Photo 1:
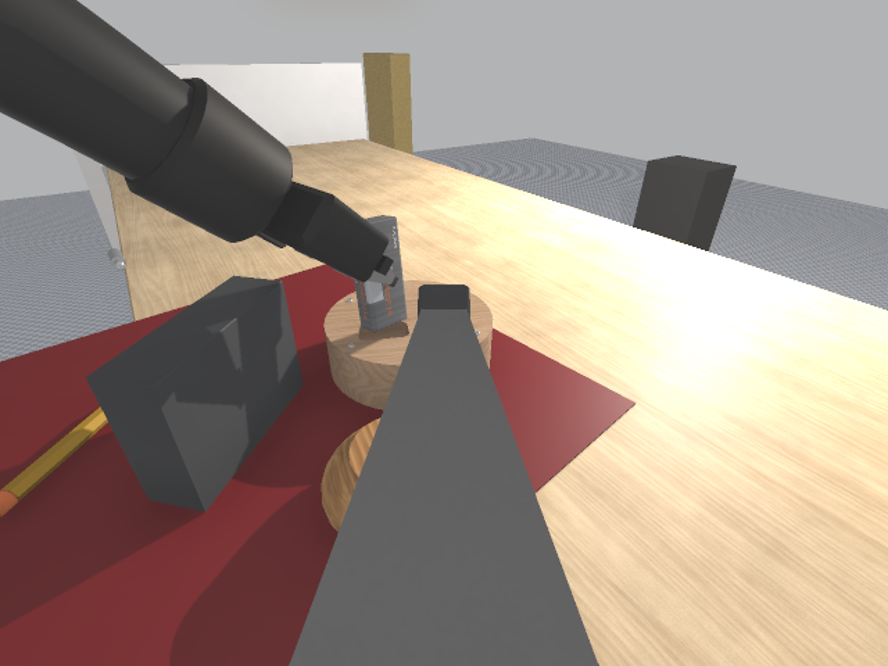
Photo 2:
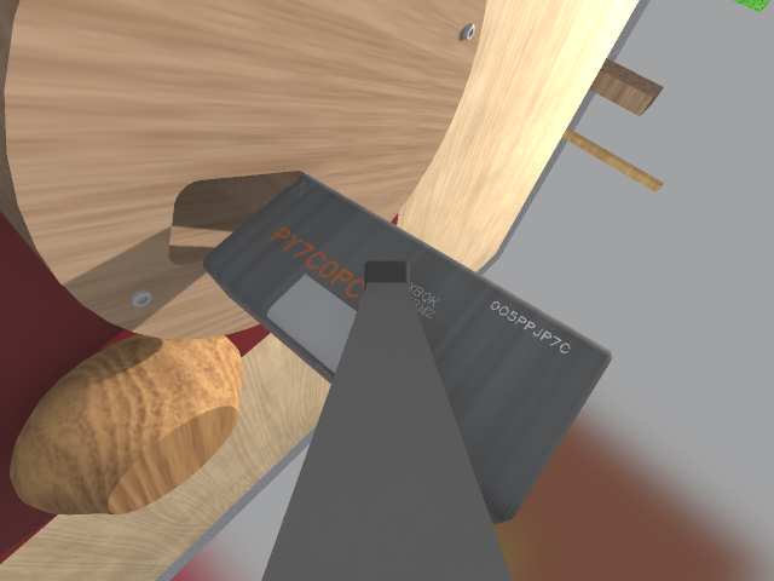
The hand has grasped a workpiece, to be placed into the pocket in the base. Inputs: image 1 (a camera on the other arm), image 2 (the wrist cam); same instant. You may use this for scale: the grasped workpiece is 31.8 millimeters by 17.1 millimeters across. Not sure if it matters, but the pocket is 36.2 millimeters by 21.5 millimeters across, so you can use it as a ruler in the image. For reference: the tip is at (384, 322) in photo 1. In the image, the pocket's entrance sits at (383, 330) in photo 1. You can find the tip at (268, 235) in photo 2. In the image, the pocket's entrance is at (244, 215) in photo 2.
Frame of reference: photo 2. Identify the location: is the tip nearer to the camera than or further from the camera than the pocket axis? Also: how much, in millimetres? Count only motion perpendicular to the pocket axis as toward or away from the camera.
further, 2 mm
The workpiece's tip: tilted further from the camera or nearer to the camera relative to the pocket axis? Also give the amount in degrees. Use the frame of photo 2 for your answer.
further, 8°
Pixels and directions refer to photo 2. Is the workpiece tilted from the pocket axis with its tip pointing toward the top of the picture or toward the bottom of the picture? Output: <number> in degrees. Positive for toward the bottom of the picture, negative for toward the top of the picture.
5
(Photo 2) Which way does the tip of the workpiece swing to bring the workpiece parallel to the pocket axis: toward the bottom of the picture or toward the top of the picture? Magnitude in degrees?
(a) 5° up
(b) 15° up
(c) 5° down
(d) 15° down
a
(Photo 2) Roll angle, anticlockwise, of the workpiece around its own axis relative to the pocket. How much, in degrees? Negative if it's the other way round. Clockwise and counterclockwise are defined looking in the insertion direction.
35
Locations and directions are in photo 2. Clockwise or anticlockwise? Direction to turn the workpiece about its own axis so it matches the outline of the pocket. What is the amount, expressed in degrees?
clockwise, 35°
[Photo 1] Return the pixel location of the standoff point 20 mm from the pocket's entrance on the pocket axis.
(381, 306)
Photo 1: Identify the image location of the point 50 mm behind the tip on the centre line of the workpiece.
(375, 254)
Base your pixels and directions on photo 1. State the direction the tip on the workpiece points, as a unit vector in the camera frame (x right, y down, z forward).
[0.07, 0.91, 0.41]
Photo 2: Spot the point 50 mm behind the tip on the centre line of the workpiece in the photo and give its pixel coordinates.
(441, 358)
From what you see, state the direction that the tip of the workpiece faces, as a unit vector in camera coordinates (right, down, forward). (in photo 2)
[-0.76, -0.51, 0.41]
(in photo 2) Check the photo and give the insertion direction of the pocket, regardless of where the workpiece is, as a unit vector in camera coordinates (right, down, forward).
[-0.73, -0.61, 0.29]
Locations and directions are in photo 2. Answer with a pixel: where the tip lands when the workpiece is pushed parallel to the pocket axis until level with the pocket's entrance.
(248, 218)
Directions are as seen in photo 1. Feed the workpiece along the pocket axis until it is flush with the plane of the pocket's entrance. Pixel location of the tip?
(385, 331)
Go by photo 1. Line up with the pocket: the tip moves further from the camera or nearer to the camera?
further
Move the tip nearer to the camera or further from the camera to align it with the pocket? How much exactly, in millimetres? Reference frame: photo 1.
further, 1 mm
